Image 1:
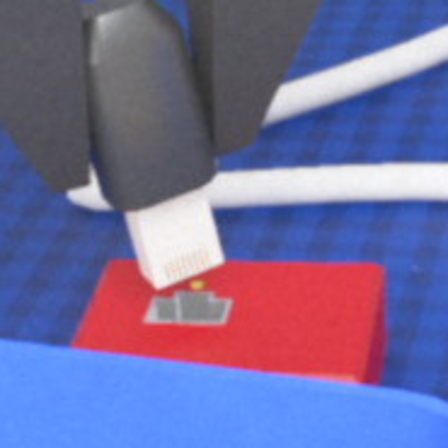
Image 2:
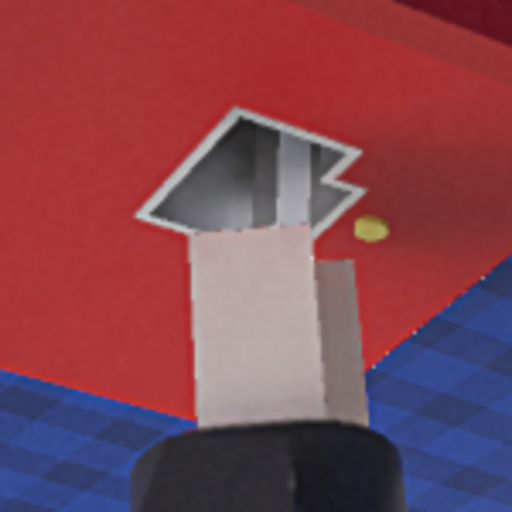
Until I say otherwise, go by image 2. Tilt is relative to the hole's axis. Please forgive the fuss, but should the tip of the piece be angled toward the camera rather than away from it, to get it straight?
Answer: Yes
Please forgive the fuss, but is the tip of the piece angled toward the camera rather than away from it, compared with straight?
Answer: No
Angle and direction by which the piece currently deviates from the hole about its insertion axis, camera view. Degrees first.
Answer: 32° counterclockwise
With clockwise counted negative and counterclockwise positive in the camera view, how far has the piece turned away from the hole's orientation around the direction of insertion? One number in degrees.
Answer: +32°
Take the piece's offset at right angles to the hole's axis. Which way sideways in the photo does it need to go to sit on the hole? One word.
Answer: left
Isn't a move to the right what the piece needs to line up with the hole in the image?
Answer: No
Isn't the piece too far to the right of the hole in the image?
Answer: Yes
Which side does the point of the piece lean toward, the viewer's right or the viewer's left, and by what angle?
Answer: The viewer's left, 5°
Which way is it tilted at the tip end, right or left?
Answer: left
